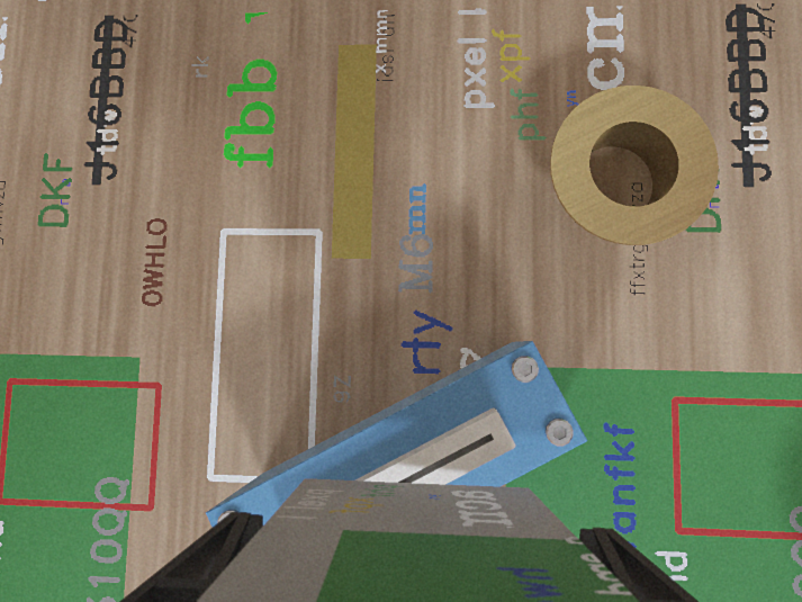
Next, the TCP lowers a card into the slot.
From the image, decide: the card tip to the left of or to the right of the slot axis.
Right
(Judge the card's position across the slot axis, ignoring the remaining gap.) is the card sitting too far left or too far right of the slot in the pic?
too far right
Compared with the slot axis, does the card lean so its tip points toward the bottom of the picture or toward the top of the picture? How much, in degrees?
Down, 1°
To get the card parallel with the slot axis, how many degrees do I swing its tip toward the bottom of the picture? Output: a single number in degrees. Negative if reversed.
-1
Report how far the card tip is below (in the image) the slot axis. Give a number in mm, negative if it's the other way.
-1.6
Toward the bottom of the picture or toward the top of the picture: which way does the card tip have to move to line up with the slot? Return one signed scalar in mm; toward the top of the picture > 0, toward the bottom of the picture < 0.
-1.6
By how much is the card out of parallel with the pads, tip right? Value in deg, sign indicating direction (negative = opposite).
0
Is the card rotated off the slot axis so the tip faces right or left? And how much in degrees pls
Left, 3°
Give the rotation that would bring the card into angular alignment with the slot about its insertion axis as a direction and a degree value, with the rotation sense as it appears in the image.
anticlockwise 30 deg
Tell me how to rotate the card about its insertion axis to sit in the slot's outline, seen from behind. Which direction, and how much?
Counterclockwise, 30 degrees
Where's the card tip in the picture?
[416, 484]
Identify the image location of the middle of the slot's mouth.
[394, 487]
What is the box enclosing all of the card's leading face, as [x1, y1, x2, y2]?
[310, 478, 522, 491]
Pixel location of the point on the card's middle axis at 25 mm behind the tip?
[417, 507]
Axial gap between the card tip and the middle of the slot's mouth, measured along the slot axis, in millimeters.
Can't tell exactly when looking along the axis: about 0 to 13 mm. A look from the side would settle it.
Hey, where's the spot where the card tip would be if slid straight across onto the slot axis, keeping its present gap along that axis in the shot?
[393, 491]
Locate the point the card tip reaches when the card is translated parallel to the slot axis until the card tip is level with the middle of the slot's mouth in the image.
[416, 481]
